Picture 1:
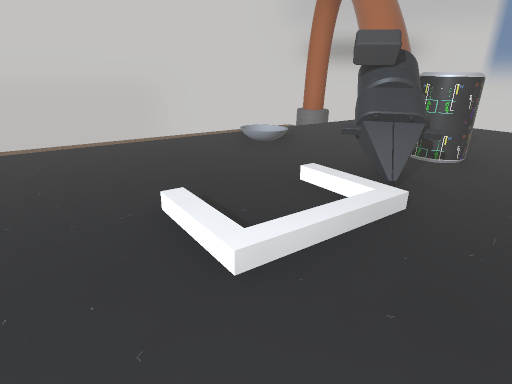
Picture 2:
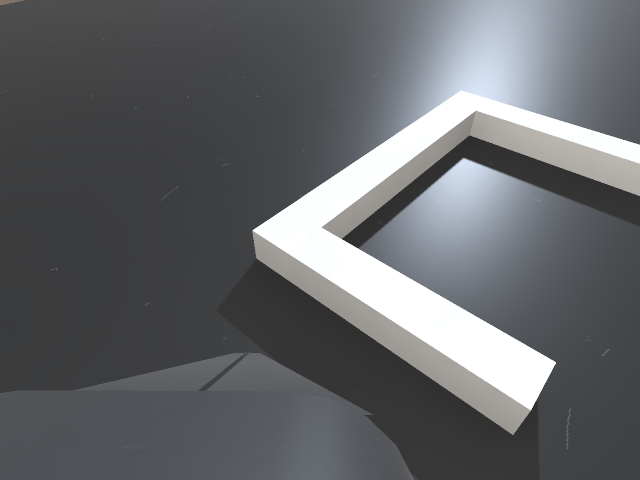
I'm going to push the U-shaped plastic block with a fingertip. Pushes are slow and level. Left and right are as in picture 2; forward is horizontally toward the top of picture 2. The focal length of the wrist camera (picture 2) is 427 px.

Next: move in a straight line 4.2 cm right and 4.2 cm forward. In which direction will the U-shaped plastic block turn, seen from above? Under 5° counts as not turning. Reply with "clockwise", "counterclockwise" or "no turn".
no turn

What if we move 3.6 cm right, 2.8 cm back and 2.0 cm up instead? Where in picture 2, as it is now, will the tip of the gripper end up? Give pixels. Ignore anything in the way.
(383, 425)

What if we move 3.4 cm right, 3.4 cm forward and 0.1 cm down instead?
(351, 280)
